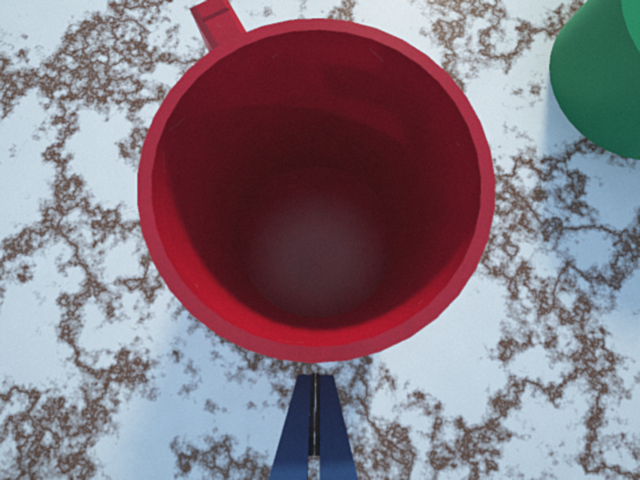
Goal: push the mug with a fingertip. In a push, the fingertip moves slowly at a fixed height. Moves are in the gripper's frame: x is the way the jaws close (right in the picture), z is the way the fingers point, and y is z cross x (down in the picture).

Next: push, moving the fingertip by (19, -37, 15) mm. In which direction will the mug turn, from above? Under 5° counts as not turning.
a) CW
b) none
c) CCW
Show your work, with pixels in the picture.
The push goes from (315, 381) to (367, 272).
In the picture, it goes mostly up.
The center of mass is at (310, 212). Projected to the push's height, it's at (309, 208).
The push's line passes right of the center of mass.
Pushing up, right of the center of mass, turns it counterclockwise.
Answer: c

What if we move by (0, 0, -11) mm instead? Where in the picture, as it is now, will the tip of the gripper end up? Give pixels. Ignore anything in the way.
(315, 402)

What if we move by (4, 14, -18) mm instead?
(325, 455)

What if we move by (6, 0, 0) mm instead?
(332, 381)

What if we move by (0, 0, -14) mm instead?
(315, 408)
